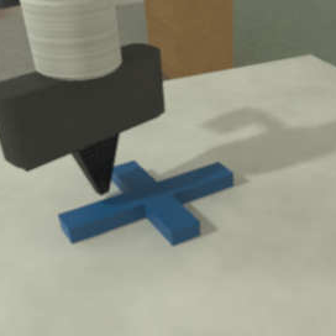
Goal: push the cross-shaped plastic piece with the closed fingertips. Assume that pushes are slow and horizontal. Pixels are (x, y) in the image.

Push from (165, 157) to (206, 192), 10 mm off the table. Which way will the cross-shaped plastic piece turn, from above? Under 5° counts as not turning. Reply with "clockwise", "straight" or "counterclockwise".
clockwise
